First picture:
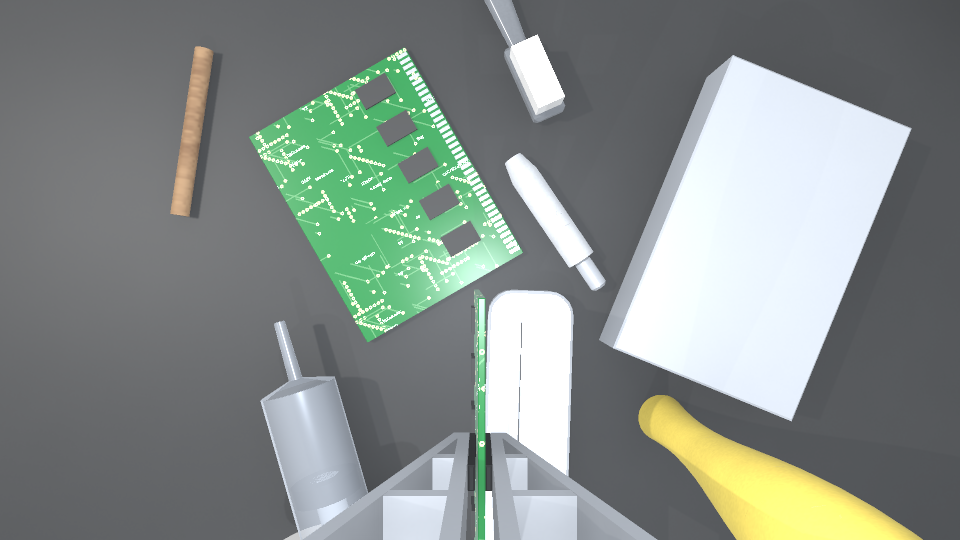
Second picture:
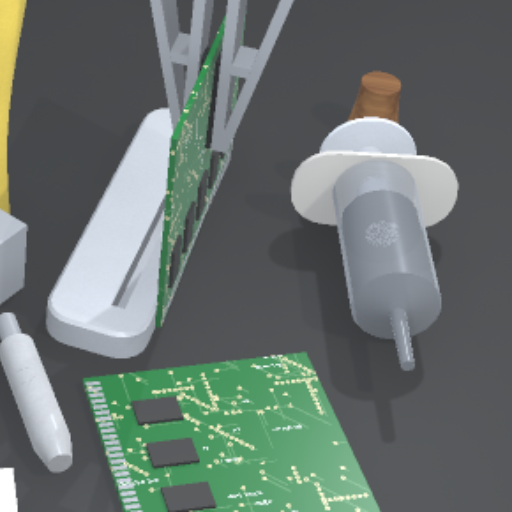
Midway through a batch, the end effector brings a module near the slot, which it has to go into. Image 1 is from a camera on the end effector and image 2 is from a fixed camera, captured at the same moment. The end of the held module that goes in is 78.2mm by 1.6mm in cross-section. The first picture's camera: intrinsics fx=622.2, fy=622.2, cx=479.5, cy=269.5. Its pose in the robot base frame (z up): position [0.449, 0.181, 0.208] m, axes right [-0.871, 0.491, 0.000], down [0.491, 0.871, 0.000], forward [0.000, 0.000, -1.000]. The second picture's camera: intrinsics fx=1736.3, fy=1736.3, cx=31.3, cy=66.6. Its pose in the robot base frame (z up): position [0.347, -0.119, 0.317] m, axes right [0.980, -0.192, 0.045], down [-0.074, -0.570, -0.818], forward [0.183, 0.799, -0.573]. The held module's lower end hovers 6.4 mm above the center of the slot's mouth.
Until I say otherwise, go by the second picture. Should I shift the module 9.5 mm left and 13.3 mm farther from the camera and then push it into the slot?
Yes. It's already straight, so go ahead.

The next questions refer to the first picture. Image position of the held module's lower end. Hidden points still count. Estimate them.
(476, 415)

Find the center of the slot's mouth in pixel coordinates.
(512, 446)

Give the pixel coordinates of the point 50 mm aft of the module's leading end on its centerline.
(480, 466)

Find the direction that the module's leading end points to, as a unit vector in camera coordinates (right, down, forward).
[-0.02, 0.00, 1.00]

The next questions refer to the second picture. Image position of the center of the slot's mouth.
(162, 215)

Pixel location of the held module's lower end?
(195, 232)

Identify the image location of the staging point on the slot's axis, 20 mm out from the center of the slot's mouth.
(168, 158)

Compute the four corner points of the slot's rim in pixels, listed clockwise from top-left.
(195, 133), (207, 136), (124, 308), (111, 305)

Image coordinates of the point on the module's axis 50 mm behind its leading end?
(210, 80)

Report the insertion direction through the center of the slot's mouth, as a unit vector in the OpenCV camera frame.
[-0.04, 0.82, 0.57]

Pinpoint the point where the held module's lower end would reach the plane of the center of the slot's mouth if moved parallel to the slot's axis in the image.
(193, 250)

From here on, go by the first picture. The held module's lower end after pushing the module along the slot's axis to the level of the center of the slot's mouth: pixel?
(476, 411)

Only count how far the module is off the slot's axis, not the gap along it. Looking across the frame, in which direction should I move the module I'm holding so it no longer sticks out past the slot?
To the right.
